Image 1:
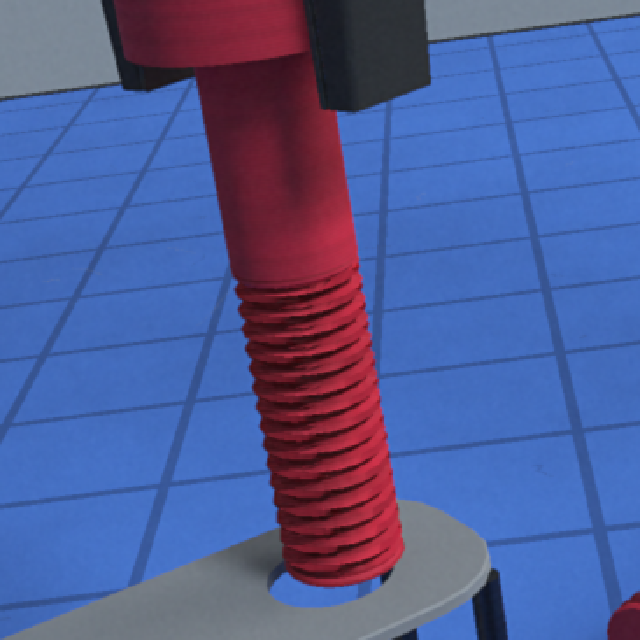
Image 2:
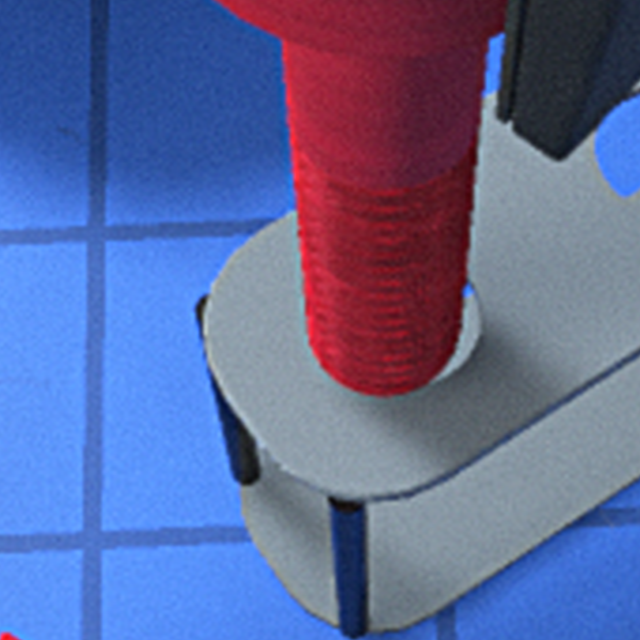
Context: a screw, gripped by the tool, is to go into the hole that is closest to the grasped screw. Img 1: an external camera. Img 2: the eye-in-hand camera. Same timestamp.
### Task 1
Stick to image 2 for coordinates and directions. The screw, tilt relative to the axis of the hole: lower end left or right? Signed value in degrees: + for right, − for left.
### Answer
0

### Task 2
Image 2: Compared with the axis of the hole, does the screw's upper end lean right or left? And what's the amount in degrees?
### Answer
0°

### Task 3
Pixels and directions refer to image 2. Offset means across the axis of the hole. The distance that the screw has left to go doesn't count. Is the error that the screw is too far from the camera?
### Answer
No

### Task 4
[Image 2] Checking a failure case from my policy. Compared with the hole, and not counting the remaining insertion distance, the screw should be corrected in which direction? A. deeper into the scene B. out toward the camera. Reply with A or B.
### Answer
A

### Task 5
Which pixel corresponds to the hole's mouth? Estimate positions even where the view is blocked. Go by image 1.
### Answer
(330, 573)

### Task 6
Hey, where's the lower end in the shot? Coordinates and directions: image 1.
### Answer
(345, 558)

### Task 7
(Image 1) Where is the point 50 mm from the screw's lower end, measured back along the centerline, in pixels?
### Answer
(295, 267)

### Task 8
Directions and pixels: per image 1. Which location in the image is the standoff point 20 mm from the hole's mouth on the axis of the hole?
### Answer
(310, 460)

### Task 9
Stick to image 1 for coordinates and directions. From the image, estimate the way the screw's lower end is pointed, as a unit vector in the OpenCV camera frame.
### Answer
[0.13, 0.94, 0.32]

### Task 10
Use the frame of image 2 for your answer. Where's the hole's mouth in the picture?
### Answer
(402, 314)

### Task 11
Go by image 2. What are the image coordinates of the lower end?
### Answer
(383, 329)

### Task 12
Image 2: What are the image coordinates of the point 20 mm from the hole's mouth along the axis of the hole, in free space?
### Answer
(404, 238)

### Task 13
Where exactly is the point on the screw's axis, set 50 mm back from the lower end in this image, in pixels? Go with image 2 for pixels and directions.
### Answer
(385, 109)

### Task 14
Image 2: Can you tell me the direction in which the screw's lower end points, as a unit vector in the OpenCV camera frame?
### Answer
[0.00, 0.36, 0.93]

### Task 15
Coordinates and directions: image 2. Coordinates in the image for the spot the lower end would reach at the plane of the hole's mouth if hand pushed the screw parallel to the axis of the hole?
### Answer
(383, 332)

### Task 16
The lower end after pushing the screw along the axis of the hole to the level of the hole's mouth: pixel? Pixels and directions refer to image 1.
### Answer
(346, 564)

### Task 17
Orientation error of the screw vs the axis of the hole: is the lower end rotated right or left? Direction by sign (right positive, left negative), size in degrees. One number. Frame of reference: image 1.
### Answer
0
